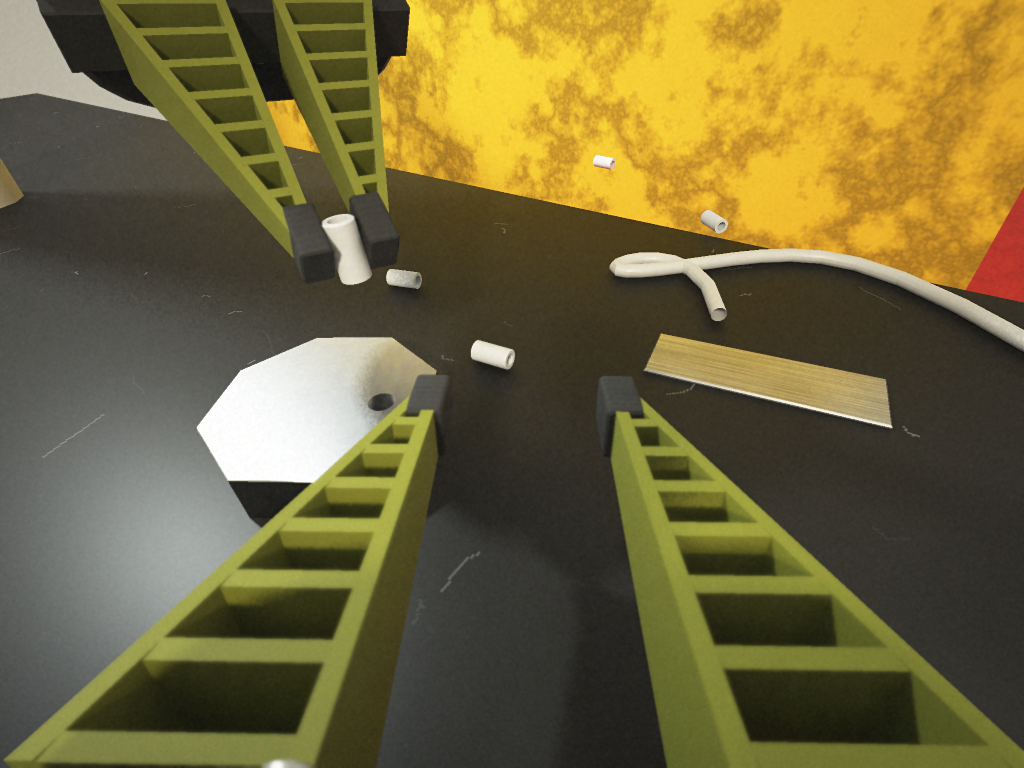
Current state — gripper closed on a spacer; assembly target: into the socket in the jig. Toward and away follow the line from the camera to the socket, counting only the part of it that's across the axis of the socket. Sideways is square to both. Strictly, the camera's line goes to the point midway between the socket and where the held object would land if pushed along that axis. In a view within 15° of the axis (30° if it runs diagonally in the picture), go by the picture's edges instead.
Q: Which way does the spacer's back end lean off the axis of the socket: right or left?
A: left

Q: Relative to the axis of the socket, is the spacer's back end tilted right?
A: no

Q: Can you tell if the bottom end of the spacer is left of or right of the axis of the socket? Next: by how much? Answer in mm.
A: right, 2.4 mm

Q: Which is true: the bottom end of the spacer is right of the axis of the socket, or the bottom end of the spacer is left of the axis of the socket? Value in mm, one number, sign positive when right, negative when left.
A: 2.4

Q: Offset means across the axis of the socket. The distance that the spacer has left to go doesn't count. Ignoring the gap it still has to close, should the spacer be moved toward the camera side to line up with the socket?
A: No

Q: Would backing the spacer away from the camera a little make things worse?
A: No

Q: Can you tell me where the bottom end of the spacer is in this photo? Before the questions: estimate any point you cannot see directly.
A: (356, 277)

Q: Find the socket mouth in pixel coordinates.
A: (381, 401)

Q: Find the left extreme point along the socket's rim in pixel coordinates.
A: (367, 405)

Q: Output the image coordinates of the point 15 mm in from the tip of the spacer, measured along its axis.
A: (338, 223)

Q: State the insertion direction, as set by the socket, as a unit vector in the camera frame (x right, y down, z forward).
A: [0.04, 0.78, 0.62]

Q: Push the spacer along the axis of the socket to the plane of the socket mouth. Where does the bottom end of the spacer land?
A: (389, 401)

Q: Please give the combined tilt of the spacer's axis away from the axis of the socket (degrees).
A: 4°

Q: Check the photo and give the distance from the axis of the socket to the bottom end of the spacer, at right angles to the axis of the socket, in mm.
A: 2.6 mm
